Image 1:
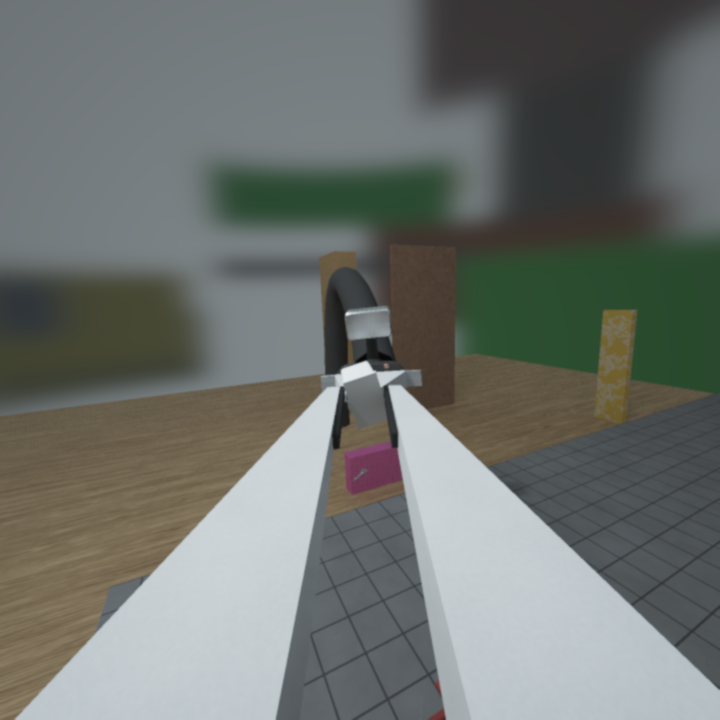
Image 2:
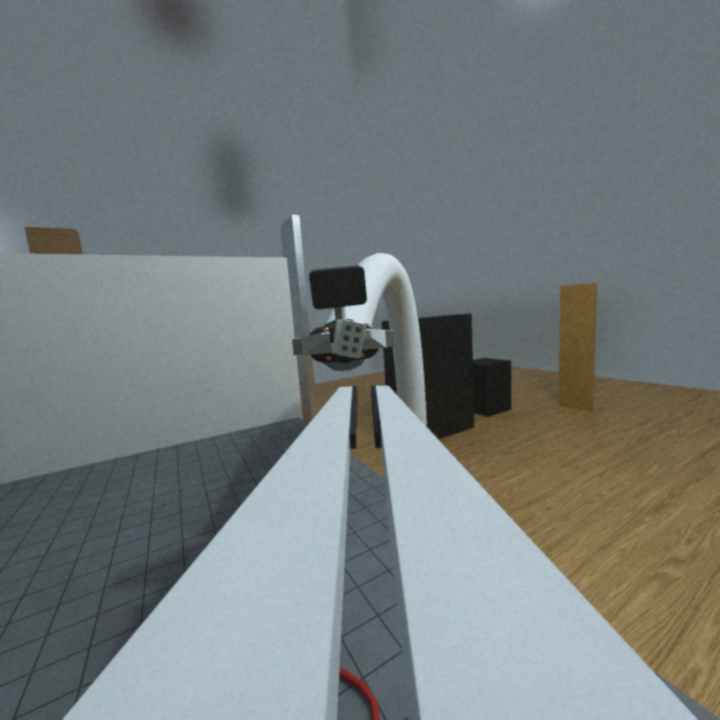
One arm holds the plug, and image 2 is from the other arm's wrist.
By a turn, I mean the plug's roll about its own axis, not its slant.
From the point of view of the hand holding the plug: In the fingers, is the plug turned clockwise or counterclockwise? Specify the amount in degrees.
16 deg counterclockwise

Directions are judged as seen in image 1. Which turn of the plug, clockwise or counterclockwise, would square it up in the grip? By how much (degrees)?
16 deg clockwise
